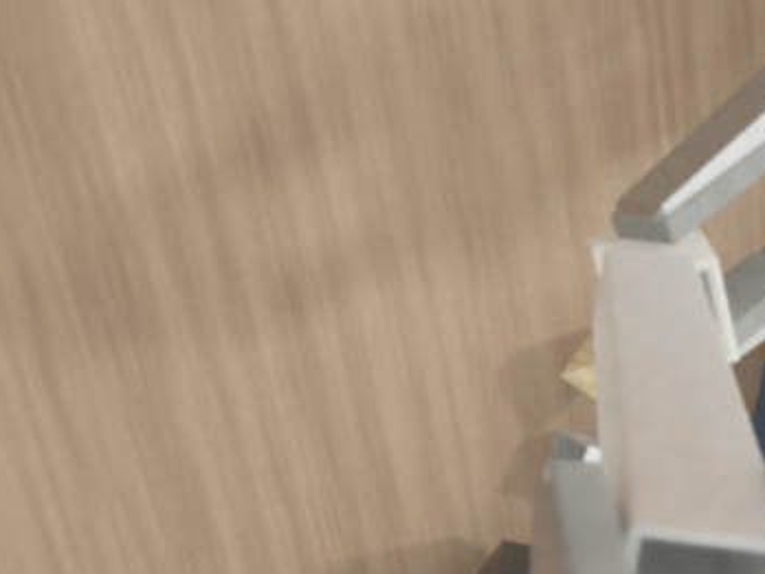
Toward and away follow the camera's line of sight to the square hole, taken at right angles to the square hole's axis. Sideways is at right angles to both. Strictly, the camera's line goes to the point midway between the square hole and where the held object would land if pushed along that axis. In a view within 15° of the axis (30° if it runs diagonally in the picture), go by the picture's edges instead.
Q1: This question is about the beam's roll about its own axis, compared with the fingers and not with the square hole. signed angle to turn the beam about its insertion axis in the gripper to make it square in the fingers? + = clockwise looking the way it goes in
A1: -6°

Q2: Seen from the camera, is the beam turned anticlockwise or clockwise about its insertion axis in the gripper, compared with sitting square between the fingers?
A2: Clockwise

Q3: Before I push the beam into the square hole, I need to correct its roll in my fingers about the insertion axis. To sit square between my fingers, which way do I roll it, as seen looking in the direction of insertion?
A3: Counterclockwise

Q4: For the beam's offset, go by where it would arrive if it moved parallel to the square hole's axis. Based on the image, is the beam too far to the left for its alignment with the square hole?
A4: Yes

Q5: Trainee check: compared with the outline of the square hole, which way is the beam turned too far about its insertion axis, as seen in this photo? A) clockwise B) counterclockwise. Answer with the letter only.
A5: A

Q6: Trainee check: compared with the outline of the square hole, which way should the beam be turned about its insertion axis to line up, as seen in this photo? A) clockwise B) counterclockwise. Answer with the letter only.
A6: B

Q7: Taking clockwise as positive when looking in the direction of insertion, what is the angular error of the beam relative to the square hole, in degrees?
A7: 21°

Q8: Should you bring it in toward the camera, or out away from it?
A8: Out away from it

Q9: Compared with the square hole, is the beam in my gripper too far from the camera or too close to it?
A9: It's too close to the camera.

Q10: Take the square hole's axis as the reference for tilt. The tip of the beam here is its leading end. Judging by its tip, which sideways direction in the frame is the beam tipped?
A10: Right

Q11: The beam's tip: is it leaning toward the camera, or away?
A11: away
